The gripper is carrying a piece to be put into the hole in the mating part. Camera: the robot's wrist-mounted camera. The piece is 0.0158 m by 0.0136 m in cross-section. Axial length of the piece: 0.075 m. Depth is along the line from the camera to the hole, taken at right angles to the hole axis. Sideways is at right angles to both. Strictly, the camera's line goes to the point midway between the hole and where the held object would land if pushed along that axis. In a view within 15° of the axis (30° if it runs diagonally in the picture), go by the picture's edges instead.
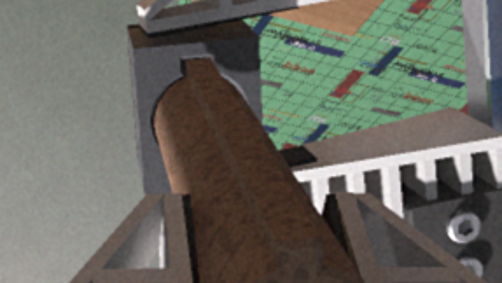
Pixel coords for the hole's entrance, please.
(200,119)
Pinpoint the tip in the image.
(201,119)
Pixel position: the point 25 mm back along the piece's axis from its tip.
(223,168)
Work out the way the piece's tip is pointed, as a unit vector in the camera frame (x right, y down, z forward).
[-0.02, -0.35, 0.93]
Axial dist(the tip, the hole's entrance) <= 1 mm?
no
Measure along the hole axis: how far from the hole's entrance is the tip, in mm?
7.2 mm
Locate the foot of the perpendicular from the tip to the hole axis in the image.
(205,131)
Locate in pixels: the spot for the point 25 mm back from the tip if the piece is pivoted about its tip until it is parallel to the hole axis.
(223,169)
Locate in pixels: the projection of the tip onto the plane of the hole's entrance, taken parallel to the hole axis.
(196,108)
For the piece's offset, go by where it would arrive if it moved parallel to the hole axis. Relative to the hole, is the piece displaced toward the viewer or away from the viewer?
Toward the viewer
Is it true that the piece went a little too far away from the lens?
No
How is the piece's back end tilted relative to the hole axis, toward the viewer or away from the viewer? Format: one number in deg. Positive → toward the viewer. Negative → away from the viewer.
0
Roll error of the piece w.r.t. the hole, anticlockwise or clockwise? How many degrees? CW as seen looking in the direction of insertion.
0°
